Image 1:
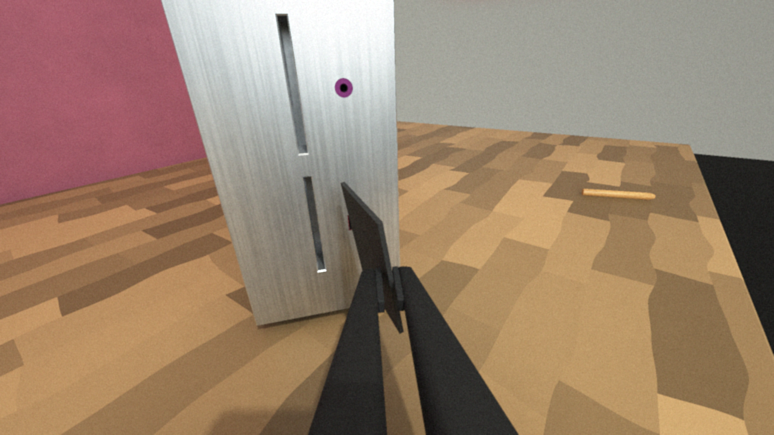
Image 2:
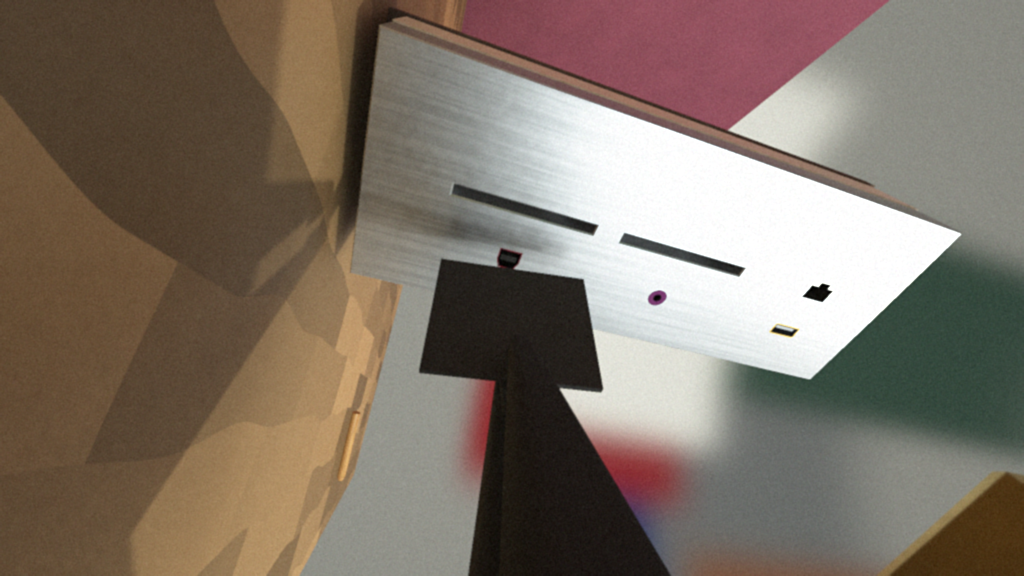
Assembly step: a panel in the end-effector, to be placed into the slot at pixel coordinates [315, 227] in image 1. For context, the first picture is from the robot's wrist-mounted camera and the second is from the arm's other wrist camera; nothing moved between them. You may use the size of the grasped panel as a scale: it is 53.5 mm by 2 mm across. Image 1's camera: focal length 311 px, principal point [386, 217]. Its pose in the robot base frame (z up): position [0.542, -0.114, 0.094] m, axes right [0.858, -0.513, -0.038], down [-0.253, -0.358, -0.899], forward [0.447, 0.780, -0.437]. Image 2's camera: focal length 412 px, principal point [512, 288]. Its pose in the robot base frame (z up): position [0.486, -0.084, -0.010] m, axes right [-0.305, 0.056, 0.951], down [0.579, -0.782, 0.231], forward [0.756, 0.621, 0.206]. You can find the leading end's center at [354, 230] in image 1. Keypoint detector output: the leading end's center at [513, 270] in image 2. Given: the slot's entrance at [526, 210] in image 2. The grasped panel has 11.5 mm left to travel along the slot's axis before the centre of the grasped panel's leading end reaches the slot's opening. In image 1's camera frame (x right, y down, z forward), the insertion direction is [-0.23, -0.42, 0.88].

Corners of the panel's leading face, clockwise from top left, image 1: [340, 183], [344, 182], [366, 271], [362, 272]
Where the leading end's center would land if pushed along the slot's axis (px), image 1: [351, 221]

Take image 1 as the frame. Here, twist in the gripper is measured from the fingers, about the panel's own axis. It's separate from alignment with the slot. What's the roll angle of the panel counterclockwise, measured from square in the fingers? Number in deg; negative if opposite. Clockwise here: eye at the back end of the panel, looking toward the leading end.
8
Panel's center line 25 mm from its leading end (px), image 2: [513, 321]
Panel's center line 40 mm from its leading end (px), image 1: [384, 272]
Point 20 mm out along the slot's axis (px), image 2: [530, 236]
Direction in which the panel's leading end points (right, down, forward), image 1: [-0.39, -0.38, 0.84]
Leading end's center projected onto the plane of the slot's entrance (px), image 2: [512, 254]

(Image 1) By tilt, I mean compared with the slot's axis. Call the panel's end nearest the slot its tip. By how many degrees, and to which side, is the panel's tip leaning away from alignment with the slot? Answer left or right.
9 degrees, left

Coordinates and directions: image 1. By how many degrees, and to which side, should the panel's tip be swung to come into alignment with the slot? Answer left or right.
9 degrees, right

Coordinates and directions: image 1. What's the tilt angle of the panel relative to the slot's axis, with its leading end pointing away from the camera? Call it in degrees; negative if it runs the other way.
0
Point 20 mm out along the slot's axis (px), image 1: [316, 246]
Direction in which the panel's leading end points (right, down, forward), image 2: [0.00, -0.69, 0.72]

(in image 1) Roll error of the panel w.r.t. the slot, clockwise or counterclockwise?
Counterclockwise

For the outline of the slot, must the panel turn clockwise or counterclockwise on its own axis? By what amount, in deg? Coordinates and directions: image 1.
Clockwise, 7 deg

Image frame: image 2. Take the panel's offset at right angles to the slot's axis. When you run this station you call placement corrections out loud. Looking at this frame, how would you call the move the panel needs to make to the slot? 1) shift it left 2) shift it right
2

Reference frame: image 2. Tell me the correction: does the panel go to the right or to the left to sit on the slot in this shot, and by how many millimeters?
To the right, 7.2 millimeters

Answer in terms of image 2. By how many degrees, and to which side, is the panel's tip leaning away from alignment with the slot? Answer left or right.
3 degrees, right

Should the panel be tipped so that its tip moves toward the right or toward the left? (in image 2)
Its tip should move toward the left.
